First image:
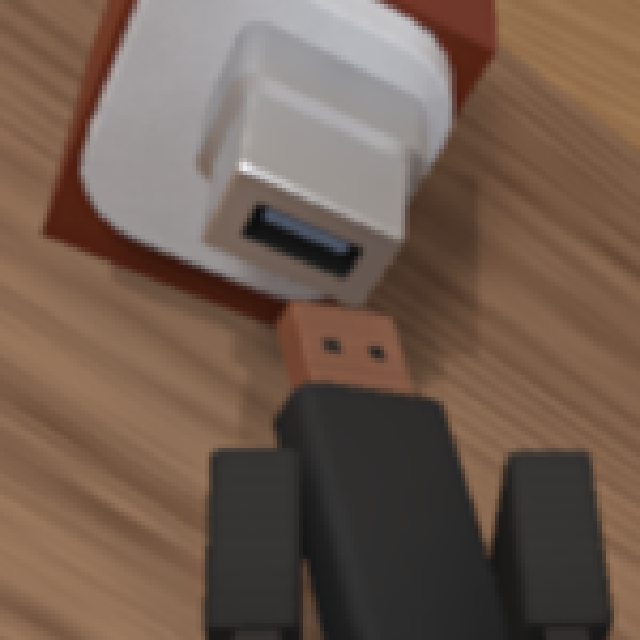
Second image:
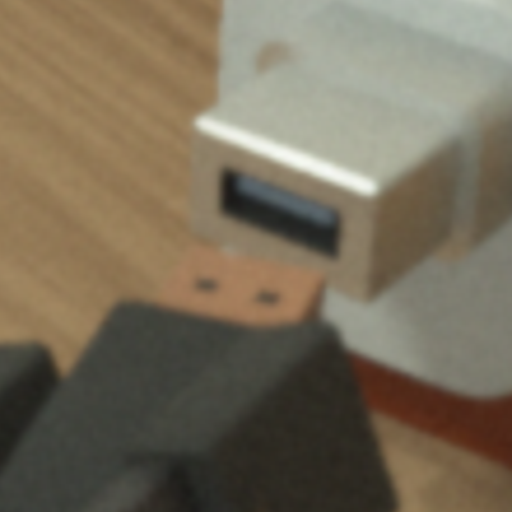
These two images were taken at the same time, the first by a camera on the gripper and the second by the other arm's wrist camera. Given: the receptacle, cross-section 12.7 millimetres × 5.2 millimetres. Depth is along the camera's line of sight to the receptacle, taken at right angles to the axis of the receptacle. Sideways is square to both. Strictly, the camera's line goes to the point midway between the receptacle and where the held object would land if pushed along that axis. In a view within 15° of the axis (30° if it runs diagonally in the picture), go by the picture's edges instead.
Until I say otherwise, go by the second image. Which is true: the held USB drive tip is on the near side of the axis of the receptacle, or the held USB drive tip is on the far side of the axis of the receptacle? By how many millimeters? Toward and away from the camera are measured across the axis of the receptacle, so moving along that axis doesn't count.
Near side, 2.8 mm
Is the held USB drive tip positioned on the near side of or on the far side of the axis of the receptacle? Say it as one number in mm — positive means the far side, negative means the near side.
-2.8
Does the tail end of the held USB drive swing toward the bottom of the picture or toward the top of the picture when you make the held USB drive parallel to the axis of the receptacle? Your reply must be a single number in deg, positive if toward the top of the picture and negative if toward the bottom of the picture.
+12.5
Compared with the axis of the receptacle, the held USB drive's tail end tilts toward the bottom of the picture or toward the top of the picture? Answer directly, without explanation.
Down
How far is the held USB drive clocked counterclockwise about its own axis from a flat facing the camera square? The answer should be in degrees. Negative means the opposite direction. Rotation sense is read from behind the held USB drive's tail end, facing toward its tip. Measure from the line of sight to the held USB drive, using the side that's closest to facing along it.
+23.2
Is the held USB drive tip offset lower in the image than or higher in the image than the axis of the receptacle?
Lower
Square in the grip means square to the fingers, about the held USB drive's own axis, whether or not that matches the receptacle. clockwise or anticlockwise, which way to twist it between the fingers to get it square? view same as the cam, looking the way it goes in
anticlockwise
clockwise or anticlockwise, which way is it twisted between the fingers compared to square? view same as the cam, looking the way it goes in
clockwise
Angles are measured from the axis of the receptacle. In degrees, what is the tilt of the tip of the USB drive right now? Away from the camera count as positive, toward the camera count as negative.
+11.2°
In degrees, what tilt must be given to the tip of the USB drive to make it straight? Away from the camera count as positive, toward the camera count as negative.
-11.2°
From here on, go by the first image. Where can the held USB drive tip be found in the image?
(334, 320)
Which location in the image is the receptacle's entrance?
(302, 242)
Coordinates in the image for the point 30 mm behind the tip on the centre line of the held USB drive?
(399, 561)
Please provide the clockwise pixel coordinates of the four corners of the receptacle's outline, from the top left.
(257, 201), (365, 248), (345, 280), (239, 235)
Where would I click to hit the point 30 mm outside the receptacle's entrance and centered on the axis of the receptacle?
(280, 451)
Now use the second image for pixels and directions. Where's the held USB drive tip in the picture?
(257, 279)
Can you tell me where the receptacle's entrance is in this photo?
(279, 213)
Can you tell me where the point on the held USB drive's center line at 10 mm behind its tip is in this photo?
(219, 341)
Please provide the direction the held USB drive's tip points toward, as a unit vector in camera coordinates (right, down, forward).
[0.40, -0.54, 0.74]
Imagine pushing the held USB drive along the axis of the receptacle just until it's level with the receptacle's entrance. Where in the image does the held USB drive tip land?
(322, 230)
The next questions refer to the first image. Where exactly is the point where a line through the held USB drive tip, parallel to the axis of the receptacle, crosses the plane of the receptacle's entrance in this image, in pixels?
(339, 258)
